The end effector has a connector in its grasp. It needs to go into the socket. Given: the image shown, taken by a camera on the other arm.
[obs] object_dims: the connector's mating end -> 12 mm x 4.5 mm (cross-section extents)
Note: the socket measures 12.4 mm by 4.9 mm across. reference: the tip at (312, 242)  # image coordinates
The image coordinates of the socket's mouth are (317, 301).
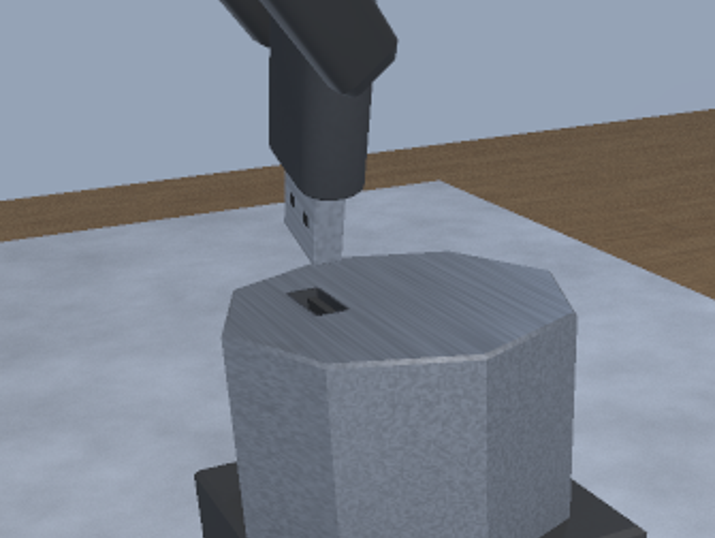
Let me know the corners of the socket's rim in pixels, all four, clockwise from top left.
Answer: (287, 293), (317, 288), (348, 309), (317, 315)
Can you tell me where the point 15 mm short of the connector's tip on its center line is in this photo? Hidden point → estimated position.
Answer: (316, 147)
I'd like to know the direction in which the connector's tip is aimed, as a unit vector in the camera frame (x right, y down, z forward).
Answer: [-0.09, 0.68, 0.72]
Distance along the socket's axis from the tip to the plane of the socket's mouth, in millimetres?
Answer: 9.2 mm
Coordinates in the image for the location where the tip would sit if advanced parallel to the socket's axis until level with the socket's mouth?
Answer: (317, 302)
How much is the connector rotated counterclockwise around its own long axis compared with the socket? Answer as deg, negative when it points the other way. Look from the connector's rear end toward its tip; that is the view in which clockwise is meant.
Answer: -1
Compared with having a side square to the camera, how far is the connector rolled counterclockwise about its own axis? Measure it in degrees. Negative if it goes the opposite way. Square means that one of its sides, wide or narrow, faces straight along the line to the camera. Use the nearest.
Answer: 23
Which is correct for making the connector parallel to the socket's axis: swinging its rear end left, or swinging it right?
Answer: left
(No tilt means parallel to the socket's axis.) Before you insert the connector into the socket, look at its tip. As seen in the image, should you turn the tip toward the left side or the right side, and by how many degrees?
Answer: The right side, 6 degrees
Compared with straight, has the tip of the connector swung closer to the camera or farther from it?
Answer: farther
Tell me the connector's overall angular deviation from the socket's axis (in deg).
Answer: 19
